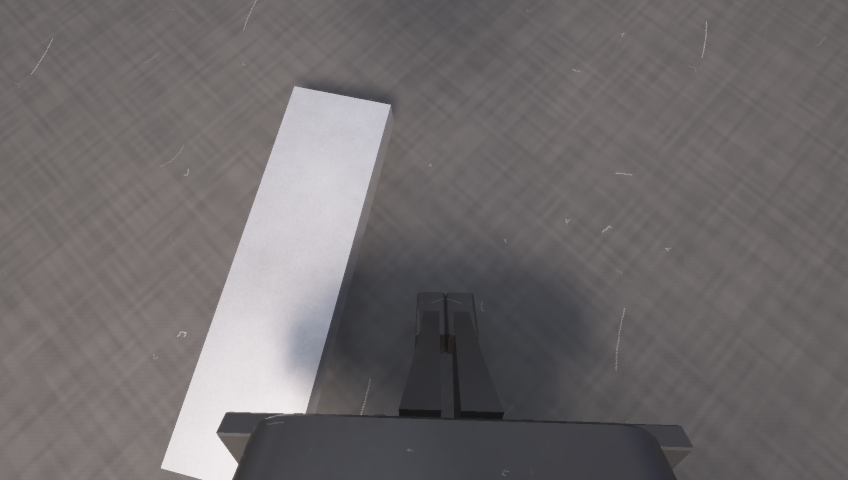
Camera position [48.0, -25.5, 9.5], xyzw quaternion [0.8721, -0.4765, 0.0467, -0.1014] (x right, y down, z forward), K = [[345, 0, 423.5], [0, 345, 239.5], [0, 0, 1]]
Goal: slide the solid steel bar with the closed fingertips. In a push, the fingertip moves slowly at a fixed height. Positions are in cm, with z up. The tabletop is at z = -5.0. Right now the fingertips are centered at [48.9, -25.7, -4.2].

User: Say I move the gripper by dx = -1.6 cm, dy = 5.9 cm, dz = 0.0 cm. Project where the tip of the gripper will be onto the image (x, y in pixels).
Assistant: [300, 254]

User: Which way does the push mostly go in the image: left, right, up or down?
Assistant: left

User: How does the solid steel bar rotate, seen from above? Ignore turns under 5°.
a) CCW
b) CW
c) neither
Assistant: a
